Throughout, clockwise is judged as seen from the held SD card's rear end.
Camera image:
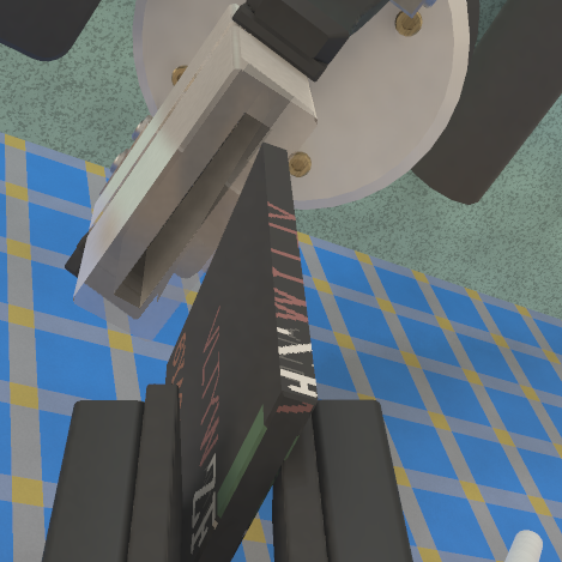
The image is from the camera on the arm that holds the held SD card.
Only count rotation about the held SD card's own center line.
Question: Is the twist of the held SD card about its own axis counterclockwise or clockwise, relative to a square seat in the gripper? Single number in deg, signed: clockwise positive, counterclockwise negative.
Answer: 21
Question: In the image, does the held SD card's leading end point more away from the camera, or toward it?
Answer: away
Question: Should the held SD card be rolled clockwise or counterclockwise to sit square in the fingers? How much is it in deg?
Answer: counterclockwise, 21°
